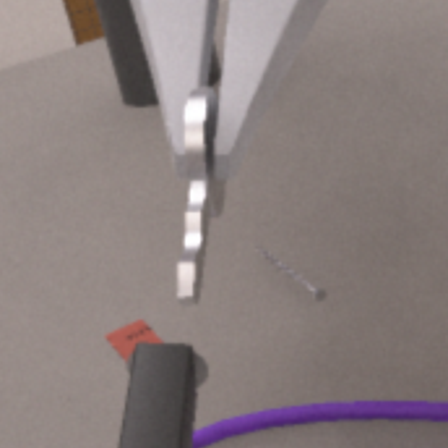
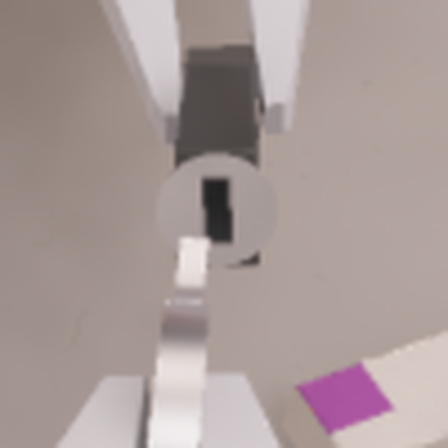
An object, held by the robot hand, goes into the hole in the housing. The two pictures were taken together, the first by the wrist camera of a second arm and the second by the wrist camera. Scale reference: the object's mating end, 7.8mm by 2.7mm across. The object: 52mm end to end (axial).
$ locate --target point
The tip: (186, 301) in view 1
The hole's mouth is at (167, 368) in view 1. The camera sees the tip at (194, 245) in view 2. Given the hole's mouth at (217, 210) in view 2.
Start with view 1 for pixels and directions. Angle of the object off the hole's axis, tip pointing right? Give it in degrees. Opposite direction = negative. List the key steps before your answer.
Tip at (186, 301)
50 mm back along its center line: (211, 120)
If it were straight, that would be at (208, 119)
The difference has a component of 2.7 px right
At about 4.73 px/mm, that's 2.7 / 4.73 = 0.6 mm
Its tail end leans asin(0.6 / 50) = 1° that way, so its tip points left
Answer: -1
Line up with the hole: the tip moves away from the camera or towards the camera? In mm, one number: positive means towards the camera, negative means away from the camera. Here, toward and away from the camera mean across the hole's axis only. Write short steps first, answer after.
View 1: tip at (186, 301), hole at (167, 368)
View 2: tip at (194, 245), hole at (217, 210)
Let g be the gap along the axis, d the offset away from view 1's camera, and s the offset to the right in view 1
s ≈ 1.7 mm
In view 1 it looks 11.9 mm out along the axis: 0.81 g - 0.59 d = 11.9
In view 2 it looks 3.8 mm out along the axis: 0.42 g + 0.88 d + 0.2 s = 3.8
Solving: g = 13.0 mm, d = -2.3 mm
Answer: -2.3
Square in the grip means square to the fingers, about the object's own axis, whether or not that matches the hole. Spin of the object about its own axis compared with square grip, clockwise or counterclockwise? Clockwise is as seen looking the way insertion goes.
Clockwise
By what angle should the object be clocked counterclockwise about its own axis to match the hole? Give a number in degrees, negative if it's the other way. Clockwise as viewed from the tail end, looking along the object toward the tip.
+7
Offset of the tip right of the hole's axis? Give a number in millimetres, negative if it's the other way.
+1.7
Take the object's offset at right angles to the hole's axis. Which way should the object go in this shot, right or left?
It should go left.
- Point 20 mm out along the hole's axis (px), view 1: (179, 278)
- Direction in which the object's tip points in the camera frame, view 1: [-0.10, 0.71, -0.70]
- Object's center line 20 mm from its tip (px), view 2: (184, 342)
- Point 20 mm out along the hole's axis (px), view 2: (213, 295)
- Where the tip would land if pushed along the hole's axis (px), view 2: (198, 194)
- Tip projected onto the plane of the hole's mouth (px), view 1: (178, 361)
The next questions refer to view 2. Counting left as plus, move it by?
-2.3 mm
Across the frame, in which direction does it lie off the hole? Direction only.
left
